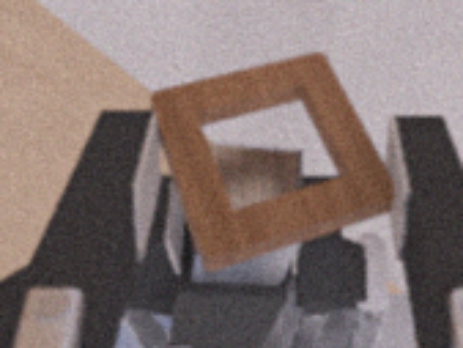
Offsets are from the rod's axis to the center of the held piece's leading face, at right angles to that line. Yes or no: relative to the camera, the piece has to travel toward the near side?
No
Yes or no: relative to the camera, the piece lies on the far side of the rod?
No
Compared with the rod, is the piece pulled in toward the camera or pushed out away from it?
Pulled in
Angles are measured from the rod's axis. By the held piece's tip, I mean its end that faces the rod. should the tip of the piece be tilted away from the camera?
yes
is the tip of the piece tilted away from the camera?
no
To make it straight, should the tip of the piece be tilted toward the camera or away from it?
The tip should be tilted 8° away from the camera.
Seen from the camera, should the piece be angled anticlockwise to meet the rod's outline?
No
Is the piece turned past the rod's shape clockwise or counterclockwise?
counterclockwise
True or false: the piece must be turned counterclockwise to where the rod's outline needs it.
False
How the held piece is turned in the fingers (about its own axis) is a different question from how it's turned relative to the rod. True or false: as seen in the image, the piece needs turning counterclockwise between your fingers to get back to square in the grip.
False
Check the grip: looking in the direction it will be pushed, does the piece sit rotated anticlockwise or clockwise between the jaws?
It sits rotated anticlockwise between the jaws.
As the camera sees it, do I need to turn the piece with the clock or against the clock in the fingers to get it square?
with
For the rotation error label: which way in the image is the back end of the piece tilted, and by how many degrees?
Left, 7°
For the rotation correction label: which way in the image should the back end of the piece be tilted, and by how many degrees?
Right, 7°
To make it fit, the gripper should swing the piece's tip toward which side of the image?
Left
